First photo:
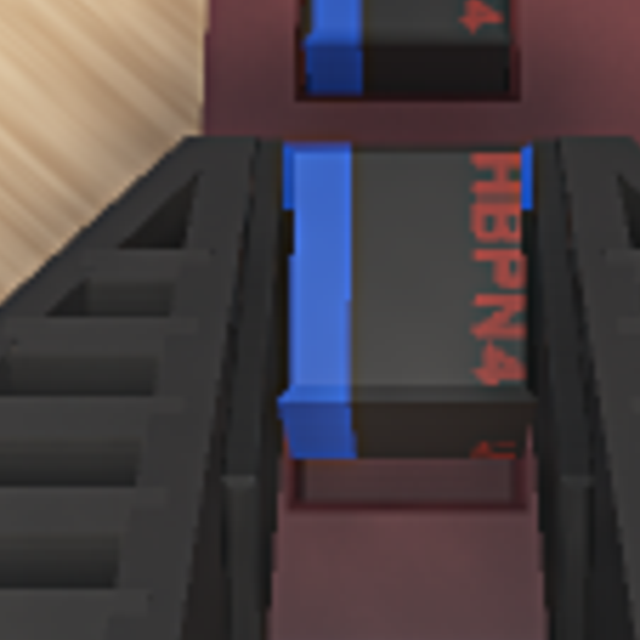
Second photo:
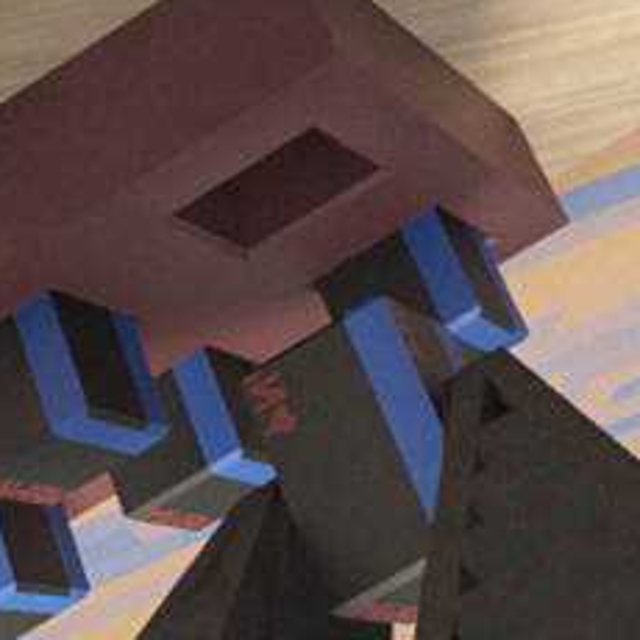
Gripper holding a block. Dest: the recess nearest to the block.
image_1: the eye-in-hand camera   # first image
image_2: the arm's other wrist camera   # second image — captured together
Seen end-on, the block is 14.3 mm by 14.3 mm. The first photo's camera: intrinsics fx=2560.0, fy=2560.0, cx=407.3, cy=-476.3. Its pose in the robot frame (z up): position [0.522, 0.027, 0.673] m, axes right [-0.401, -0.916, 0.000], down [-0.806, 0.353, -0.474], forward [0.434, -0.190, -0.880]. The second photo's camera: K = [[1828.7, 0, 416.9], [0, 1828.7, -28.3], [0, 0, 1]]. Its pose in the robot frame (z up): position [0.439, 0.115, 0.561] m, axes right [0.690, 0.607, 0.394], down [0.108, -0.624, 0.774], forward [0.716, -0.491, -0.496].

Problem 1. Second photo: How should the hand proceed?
It's lined up and straight, so guide it straight in.
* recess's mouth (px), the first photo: (407, 384)
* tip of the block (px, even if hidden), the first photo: (407, 340)
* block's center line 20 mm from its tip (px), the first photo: (407, 272)
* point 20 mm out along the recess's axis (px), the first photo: (407, 327)
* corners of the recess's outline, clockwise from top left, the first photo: (300, 273), (514, 273), (519, 500), (295, 500)
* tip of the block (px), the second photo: (344, 347)
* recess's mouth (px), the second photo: (280, 196)
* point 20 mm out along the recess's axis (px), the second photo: (364, 394)
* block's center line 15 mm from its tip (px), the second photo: (413, 508)
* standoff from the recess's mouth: 15 mm
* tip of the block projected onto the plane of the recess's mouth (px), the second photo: (280, 196)
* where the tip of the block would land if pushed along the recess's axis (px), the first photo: (407, 384)
